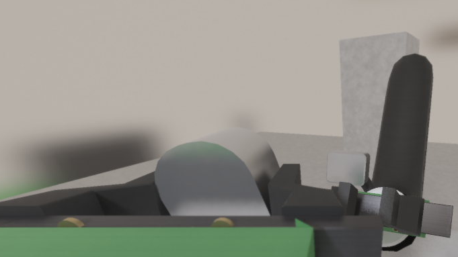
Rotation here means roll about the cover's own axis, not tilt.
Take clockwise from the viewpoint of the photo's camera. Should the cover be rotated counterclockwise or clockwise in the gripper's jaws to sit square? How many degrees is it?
clockwise, 16°

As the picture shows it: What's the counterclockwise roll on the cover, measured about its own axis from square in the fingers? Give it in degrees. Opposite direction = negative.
16

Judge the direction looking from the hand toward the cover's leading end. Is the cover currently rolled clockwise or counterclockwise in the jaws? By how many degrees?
counterclockwise, 16°

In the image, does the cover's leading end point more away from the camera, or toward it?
away
